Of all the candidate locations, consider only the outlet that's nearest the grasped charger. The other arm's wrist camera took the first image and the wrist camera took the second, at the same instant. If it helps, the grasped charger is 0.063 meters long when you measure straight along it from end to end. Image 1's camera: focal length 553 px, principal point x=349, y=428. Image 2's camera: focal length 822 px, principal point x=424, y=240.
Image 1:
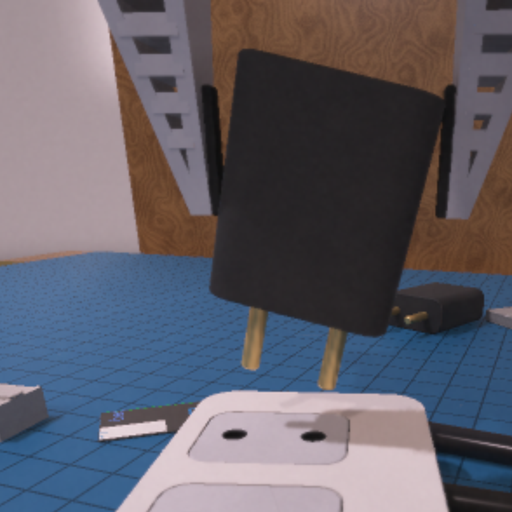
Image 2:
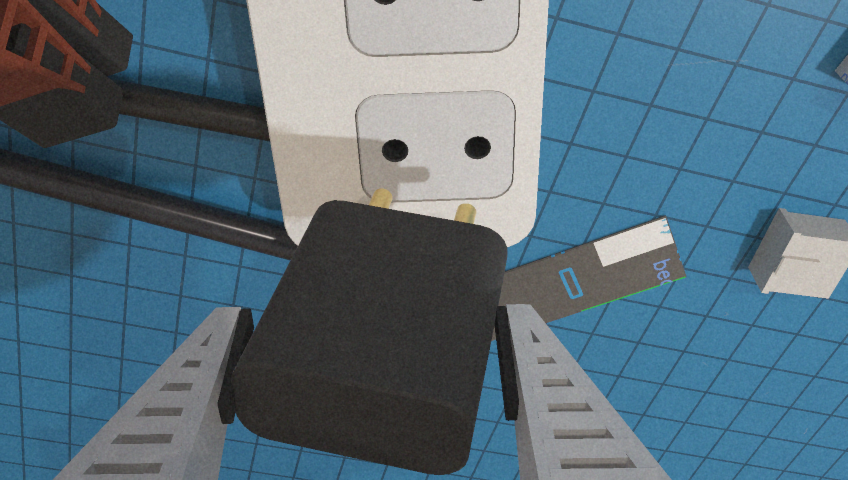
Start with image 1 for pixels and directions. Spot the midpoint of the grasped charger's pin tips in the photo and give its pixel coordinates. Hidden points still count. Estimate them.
x=287, y=377
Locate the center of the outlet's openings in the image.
x=273, y=435
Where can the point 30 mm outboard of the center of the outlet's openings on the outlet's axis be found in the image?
x=267, y=310
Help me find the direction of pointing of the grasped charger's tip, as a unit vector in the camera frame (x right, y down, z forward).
[-0.22, 0.89, 0.39]
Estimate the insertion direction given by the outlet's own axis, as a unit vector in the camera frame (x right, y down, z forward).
[-0.01, 0.91, 0.41]
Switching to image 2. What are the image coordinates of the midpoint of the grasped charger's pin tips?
x=425, y=202
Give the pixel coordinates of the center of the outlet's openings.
x=436, y=149
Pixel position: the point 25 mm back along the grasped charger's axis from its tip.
x=400, y=274
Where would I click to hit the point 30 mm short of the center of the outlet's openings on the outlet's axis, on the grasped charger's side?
x=440, y=226
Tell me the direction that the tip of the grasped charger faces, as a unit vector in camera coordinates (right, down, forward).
[0.20, -0.61, 0.77]
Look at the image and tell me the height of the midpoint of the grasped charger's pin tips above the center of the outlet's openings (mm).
12.7
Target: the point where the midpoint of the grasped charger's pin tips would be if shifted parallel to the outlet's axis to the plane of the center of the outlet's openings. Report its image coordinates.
x=424, y=171
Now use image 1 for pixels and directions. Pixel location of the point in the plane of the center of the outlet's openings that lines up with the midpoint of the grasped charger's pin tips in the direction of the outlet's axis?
x=289, y=425
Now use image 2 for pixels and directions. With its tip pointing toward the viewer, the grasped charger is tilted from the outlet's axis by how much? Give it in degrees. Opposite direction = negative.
0.8
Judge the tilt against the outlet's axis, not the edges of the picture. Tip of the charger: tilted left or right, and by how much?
Right by 12.3°
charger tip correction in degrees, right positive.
-12.3
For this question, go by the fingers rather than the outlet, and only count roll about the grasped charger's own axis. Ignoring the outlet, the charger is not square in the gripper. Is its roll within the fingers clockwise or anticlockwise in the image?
Clockwise
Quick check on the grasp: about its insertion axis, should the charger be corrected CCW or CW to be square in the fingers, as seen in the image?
CCW
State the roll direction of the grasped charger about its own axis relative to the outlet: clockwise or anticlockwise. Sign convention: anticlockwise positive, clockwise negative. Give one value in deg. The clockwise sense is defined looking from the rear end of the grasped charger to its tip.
-6.0
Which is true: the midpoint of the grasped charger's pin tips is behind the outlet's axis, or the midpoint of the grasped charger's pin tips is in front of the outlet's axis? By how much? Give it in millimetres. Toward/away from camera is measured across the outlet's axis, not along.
6.0 mm behind
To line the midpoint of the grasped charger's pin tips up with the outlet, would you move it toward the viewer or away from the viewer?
toward
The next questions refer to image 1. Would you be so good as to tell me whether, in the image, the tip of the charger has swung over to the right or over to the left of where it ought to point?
It has swung 12.3° over to the left.
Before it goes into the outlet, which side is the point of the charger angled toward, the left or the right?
It's angled toward the left.
